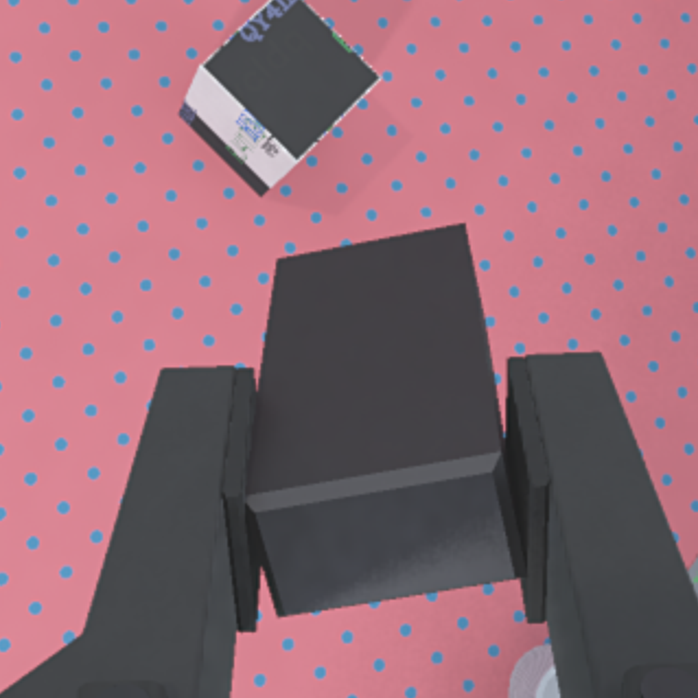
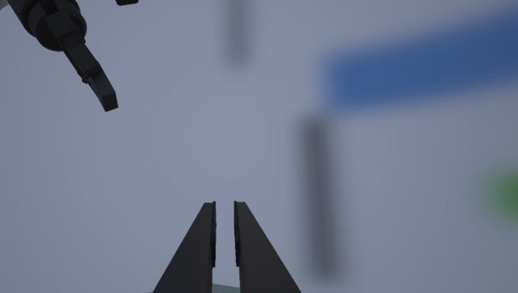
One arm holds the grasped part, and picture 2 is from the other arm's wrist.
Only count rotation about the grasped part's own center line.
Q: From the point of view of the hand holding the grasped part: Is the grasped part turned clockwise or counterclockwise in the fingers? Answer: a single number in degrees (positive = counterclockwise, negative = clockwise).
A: 10
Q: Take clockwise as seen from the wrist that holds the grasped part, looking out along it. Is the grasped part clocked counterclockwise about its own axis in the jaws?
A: yes
